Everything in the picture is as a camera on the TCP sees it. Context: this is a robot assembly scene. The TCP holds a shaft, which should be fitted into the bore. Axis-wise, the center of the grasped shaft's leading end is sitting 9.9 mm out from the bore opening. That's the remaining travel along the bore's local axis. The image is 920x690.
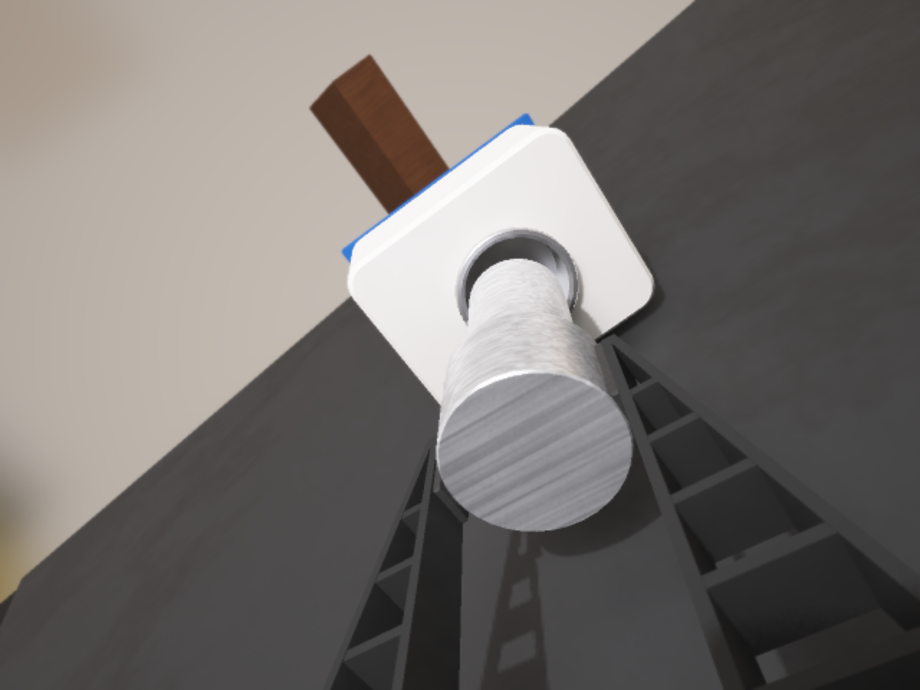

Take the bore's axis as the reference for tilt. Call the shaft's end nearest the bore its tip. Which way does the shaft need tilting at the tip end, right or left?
Left
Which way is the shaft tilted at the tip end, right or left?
Right
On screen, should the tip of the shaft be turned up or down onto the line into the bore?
down
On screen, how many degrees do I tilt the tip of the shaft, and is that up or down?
6°, down
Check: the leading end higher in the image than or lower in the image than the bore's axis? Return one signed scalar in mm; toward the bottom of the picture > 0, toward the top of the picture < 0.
+1.0
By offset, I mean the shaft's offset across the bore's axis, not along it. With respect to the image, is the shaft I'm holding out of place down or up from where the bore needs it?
down
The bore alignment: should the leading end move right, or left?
right
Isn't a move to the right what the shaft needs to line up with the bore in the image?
Yes
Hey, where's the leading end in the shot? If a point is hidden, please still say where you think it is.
(516, 302)
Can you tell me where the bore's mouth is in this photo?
(518, 291)
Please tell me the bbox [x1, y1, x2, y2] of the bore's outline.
[465, 238, 569, 341]
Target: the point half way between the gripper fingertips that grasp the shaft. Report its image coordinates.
(528, 405)
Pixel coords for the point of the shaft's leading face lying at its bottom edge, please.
(515, 339)
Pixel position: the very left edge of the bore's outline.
(465, 292)
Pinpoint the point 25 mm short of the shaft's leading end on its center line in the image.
(520, 334)
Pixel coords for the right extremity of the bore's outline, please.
(570, 289)
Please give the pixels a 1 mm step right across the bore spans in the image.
2.9
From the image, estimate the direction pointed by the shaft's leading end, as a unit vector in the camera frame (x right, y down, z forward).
[0.03, -0.44, 0.90]
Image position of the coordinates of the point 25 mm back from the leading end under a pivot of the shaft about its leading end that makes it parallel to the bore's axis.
(534, 326)
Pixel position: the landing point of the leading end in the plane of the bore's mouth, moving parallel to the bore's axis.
(510, 294)
